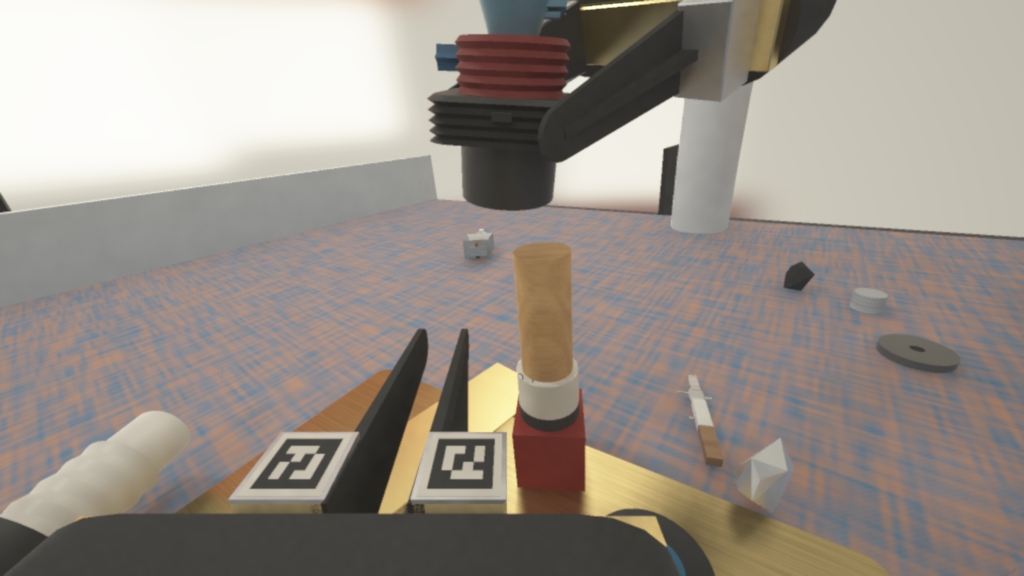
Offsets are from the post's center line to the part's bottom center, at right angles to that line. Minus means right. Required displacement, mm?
-12 mm

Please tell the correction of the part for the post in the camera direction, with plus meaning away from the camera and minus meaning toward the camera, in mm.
-5 mm

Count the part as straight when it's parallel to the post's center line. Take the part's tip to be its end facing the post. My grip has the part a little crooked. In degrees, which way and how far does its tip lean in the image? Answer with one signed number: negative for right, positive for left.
7°

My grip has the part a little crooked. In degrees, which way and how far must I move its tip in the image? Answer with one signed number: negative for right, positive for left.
-7°

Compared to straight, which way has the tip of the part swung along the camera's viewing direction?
Away from the camera

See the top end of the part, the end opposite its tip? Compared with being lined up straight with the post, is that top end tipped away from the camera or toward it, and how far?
Toward the camera, 8 degrees.

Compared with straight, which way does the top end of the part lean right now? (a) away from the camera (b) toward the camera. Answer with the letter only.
b
